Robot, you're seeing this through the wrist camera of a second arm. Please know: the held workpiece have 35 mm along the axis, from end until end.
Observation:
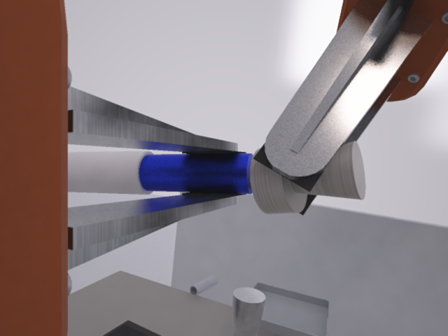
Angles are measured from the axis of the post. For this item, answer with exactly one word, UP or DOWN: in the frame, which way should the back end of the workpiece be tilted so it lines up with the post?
DOWN

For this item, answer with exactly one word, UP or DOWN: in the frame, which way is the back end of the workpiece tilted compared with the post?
UP

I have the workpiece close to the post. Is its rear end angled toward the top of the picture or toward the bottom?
Top

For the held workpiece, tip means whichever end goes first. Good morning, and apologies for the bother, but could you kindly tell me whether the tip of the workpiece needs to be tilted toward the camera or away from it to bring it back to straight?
Toward

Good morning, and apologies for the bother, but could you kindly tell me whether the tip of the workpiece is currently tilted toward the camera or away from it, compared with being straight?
Away

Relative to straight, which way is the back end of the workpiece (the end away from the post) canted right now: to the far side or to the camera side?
Camera side

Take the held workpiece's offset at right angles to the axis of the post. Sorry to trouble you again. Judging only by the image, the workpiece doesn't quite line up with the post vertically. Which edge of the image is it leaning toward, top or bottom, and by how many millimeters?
Bottom, 2.7 mm
